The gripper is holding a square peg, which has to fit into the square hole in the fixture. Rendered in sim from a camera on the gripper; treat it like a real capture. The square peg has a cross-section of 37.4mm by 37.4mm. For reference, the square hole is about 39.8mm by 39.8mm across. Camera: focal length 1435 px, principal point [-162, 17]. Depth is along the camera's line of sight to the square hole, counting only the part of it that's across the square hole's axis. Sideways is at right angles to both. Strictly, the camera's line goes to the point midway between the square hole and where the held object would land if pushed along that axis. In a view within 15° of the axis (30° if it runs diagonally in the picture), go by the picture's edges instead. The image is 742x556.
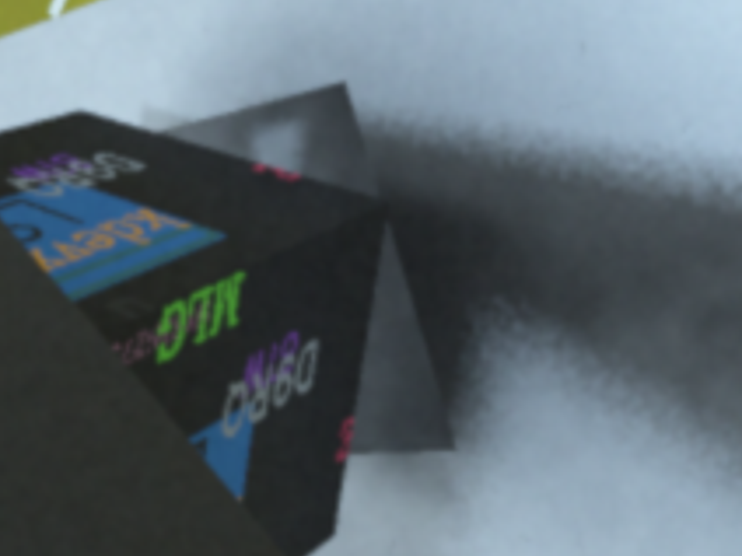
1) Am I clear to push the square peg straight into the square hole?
Not yet. Swing the square peg's rear end 3 degrees up in the image and 6 degrees away from the camera, pivoting on its tip. Turn it 28 degrees counterclockwise, as seen from its rear end. Shift the square peg 0.9 mm up in the image. Then push it straight in.
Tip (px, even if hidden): [206, 308]
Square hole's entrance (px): [250, 284]
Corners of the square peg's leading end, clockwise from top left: [94, 120], [381, 206], [331, 516], [63, 392]
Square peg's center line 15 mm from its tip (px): [132, 344]
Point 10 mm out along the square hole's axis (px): [196, 303]
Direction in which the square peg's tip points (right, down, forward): [0.70, -0.11, 0.70]
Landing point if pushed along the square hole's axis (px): [257, 290]
